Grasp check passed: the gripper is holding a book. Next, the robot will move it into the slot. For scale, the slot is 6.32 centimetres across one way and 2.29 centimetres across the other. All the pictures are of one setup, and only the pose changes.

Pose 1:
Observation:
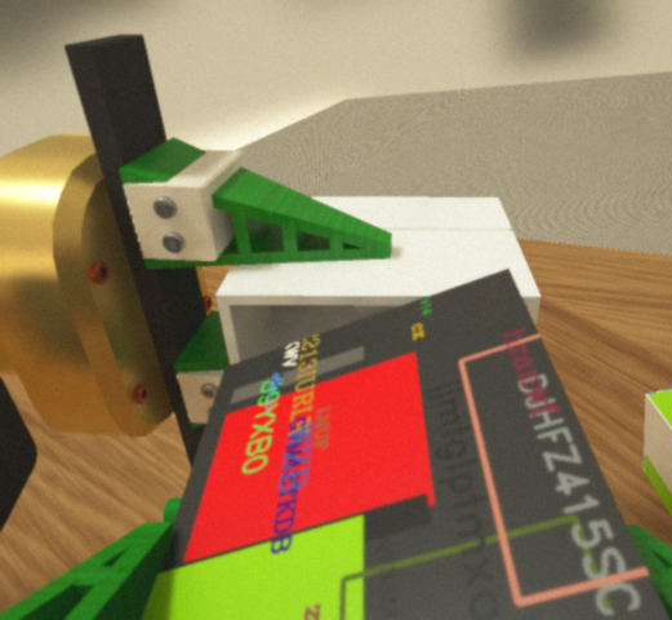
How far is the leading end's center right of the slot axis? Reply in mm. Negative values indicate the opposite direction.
0.1
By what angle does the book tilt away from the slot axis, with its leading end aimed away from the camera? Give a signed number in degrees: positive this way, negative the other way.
-2
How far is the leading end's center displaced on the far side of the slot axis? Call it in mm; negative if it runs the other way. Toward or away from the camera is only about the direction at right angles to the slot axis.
-3.9

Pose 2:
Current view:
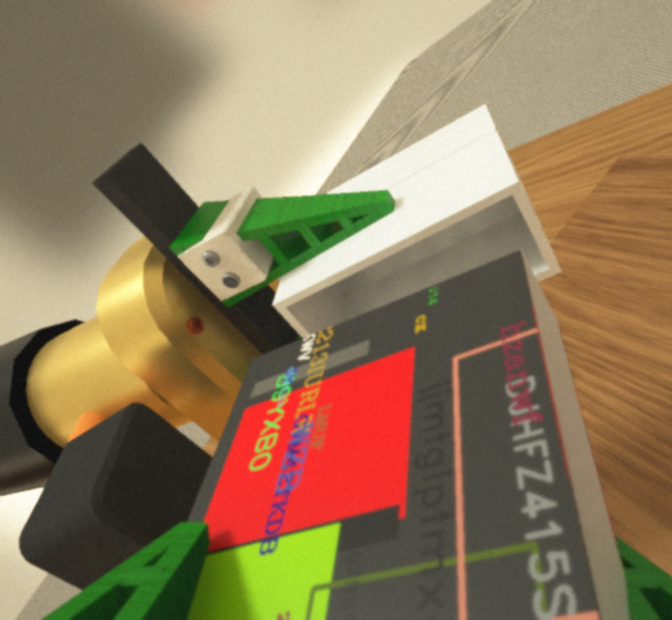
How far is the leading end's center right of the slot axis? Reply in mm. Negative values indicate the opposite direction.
-3.7
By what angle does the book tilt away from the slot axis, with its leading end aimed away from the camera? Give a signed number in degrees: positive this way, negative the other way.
-2
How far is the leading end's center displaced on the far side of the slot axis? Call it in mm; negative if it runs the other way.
-6.1

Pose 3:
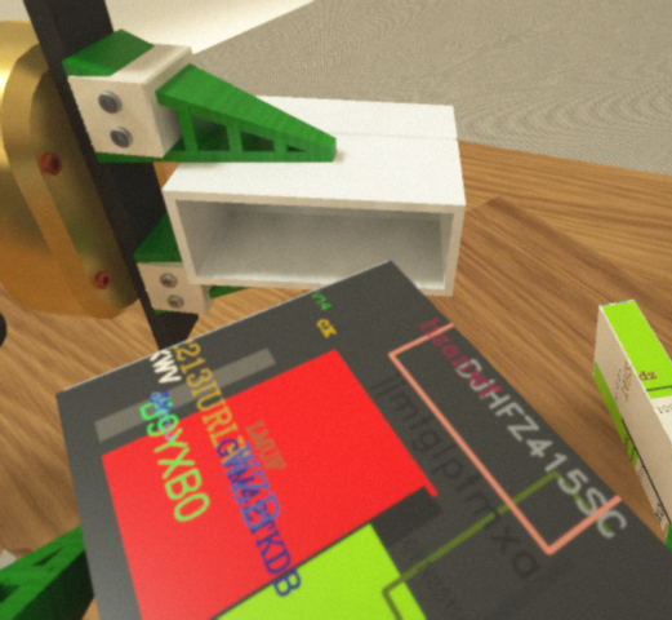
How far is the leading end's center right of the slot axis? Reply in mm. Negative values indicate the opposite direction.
-7.3

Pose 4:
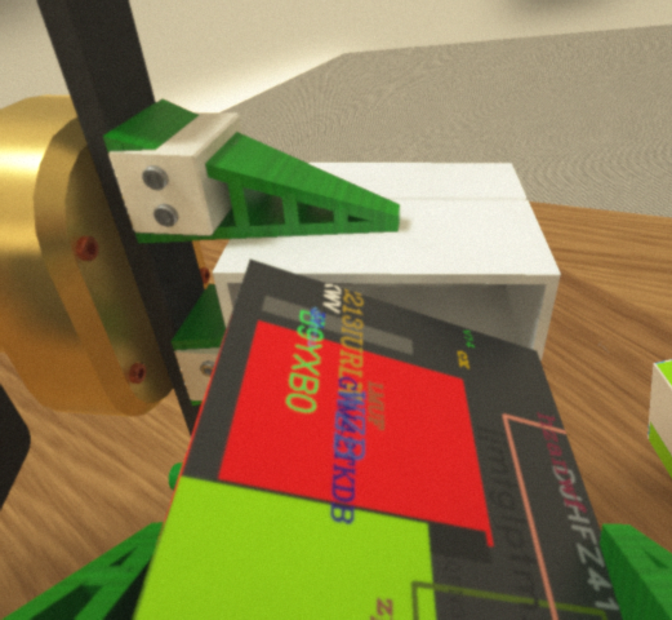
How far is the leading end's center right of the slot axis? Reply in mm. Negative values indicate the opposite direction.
-0.4
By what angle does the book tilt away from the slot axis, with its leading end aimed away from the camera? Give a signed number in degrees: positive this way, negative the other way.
-2
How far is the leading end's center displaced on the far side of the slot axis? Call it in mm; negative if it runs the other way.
-0.2

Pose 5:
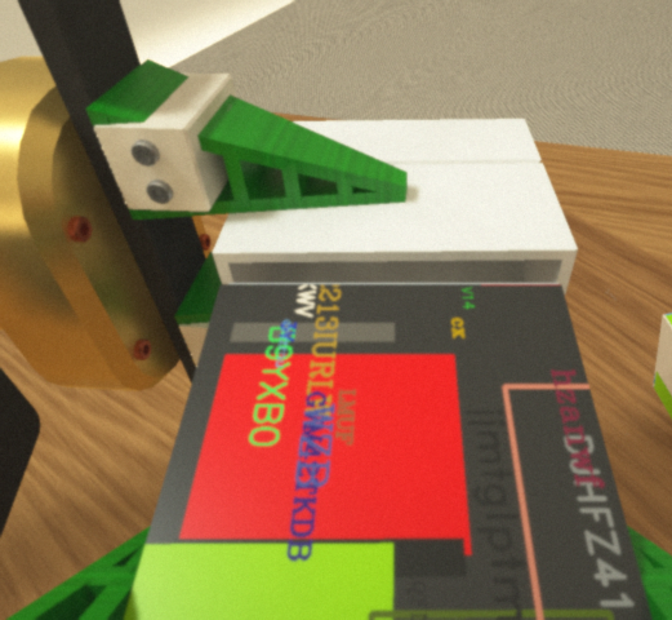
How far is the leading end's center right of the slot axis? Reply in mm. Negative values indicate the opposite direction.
-0.8
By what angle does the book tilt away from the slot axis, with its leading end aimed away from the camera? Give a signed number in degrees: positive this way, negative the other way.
-7
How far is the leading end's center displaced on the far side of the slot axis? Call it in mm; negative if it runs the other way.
-2.5

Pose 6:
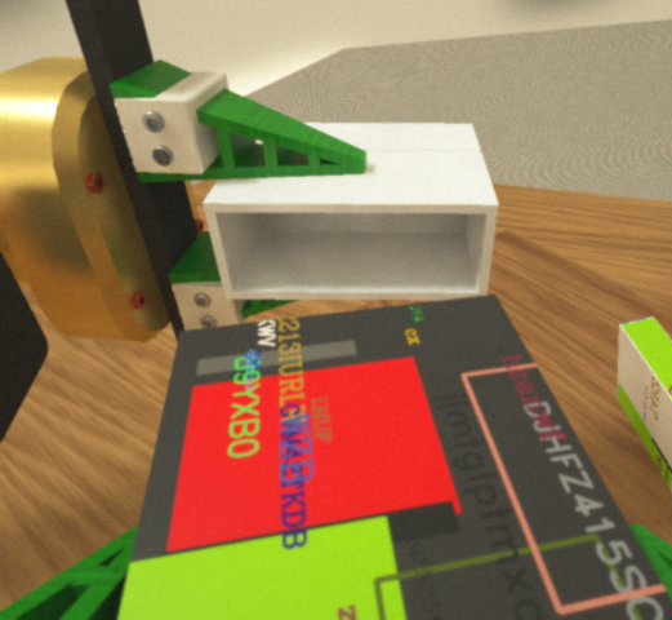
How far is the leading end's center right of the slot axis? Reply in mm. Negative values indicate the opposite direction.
1.3
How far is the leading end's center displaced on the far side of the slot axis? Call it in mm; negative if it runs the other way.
3.7

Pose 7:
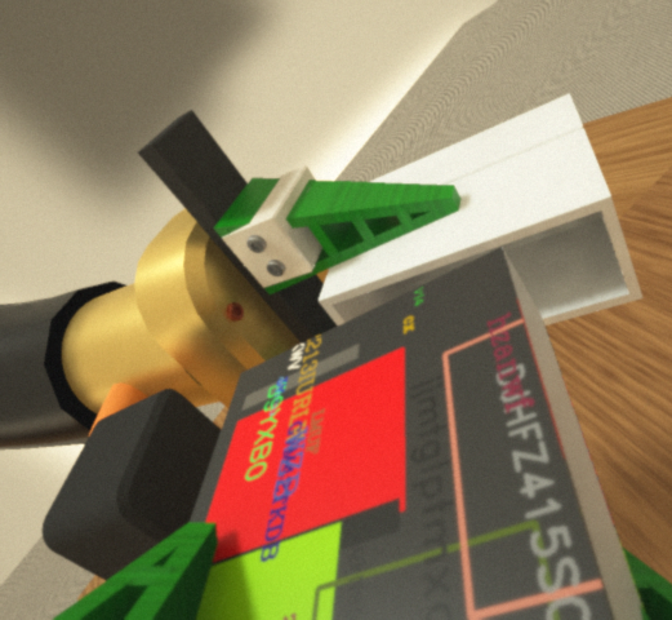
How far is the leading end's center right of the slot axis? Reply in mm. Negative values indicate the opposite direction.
-17.8
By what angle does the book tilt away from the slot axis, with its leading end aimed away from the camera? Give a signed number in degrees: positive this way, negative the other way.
4
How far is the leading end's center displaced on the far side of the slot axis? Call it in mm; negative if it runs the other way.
-0.1

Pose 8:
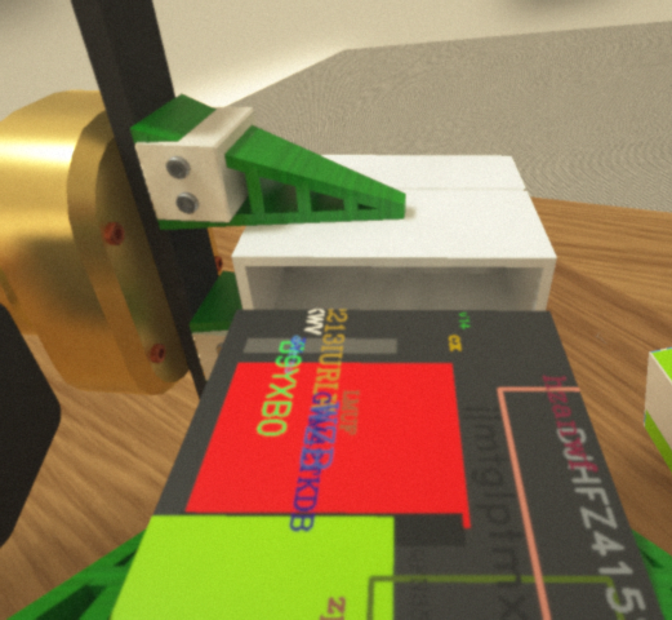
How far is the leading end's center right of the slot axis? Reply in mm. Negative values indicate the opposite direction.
0.0
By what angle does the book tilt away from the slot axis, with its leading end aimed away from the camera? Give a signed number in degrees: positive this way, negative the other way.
0
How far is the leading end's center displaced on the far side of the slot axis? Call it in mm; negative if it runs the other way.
0.0
